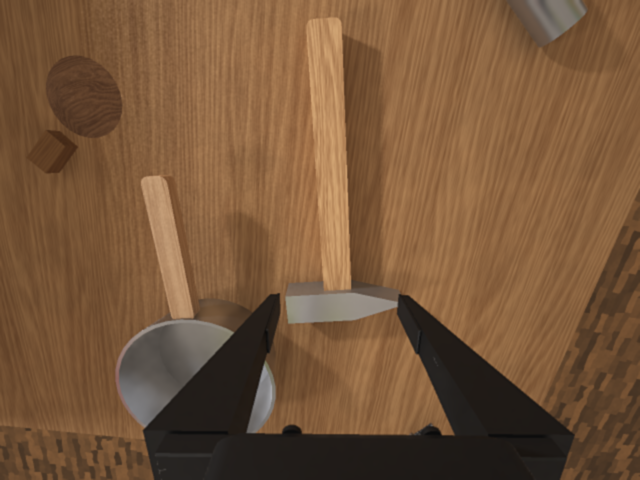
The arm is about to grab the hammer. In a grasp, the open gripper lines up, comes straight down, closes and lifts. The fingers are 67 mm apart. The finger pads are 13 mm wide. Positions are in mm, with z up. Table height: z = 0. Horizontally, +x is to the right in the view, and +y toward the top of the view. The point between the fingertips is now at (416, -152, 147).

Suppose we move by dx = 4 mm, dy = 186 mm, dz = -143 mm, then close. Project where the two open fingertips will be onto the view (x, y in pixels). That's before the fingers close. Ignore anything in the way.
(299, 29) and (376, 29)

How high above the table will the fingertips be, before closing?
5 mm

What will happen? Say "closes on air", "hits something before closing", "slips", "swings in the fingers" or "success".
swings in the fingers
